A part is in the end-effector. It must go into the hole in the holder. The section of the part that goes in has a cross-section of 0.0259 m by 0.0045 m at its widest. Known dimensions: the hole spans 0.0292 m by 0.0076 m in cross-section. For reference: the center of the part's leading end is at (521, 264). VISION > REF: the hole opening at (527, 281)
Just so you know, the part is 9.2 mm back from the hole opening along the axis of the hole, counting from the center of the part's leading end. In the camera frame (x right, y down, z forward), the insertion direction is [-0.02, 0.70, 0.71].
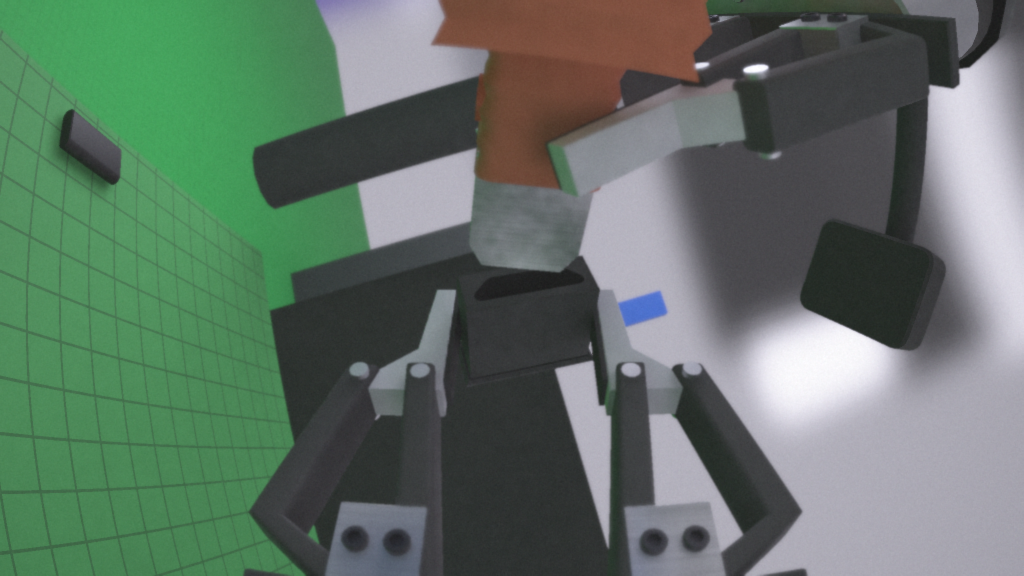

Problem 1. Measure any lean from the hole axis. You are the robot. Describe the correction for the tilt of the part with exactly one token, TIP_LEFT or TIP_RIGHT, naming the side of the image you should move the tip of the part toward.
TIP_RIGHT

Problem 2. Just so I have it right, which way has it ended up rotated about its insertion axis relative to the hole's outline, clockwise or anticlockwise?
Clockwise

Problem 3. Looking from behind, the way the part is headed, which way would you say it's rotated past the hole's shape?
Clockwise.
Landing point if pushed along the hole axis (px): (519, 290)
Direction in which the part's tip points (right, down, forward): [-0.12, 0.77, 0.63]

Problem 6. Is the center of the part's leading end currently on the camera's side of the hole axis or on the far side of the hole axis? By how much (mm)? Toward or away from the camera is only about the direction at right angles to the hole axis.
3.4 mm to the camera's side

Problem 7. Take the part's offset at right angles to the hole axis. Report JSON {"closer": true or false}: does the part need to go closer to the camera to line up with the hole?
{"closer": false}
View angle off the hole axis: 45°

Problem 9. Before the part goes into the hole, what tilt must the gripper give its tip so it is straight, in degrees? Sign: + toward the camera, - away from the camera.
-6°

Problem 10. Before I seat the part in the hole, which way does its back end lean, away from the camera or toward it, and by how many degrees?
Away from the camera, by 6 degrees.
